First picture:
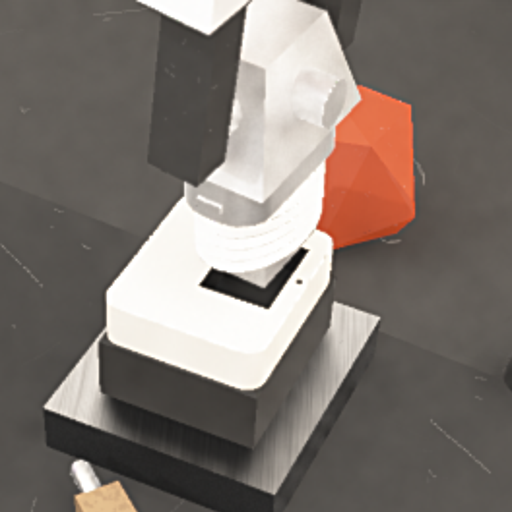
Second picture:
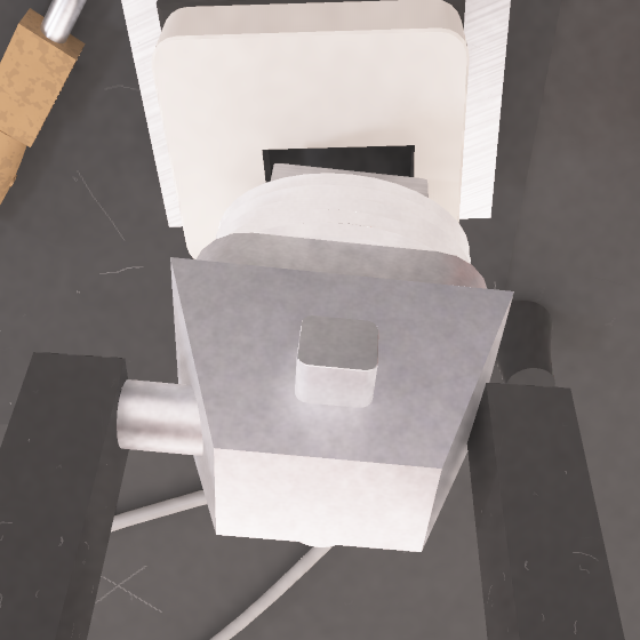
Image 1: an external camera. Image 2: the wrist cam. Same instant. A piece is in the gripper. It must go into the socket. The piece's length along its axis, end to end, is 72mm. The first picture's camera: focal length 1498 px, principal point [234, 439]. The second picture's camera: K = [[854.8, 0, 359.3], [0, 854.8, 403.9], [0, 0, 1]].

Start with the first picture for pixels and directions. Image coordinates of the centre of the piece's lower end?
[258, 246]
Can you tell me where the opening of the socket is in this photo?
[254, 267]
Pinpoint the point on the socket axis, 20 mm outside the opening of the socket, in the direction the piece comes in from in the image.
[258, 212]
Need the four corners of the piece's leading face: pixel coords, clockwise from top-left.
[253, 207], [313, 233], [263, 288], [202, 261]
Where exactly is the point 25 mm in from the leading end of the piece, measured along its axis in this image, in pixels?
[260, 177]
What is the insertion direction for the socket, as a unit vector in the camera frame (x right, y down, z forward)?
[-0.04, 0.67, 0.74]
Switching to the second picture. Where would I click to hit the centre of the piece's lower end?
[346, 217]
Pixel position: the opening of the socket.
[340, 198]
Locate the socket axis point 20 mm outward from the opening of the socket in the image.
[339, 255]
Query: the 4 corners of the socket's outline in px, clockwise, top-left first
[261, 149], [414, 145], [412, 242], [273, 246]
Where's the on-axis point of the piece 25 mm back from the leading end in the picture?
[340, 294]
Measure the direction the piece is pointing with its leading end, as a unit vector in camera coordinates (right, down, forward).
[0.03, -0.69, 0.73]
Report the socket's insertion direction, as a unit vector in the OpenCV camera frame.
[-0.01, -0.70, 0.72]
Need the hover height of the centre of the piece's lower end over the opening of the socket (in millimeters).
7
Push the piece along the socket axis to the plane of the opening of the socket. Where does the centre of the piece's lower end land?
[346, 199]
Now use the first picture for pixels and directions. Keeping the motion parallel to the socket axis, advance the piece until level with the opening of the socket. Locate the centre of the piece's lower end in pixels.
[257, 265]
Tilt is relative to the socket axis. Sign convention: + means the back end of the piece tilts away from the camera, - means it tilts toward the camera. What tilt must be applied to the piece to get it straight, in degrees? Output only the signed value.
+1.8
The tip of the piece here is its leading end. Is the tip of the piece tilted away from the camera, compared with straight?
Yes
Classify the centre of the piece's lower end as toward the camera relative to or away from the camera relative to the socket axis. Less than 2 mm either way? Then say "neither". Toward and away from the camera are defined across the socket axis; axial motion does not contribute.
neither
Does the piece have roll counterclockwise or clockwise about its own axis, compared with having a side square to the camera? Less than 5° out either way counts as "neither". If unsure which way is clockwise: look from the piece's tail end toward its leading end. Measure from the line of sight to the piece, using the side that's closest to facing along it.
Clockwise
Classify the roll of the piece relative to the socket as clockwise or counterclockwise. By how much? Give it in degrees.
7.2° clockwise
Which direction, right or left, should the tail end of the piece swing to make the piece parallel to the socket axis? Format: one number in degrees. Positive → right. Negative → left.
1.5
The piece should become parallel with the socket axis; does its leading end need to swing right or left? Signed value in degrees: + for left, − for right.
1.5
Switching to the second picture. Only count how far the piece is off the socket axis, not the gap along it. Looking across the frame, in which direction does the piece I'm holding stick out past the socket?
To the right.
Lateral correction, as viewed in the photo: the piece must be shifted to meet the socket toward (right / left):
Left
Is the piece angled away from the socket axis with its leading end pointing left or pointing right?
Right
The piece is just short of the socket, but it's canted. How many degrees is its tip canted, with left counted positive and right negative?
-2.3°
